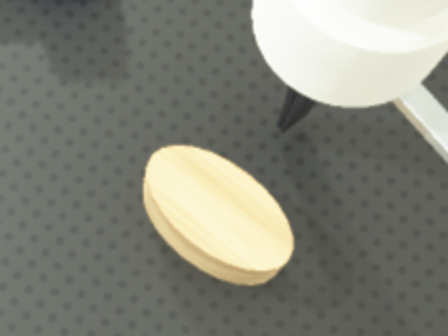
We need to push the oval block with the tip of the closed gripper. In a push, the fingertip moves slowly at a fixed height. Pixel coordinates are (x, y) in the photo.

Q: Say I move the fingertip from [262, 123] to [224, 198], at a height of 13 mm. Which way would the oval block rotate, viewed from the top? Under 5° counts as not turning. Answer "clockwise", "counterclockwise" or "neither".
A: neither
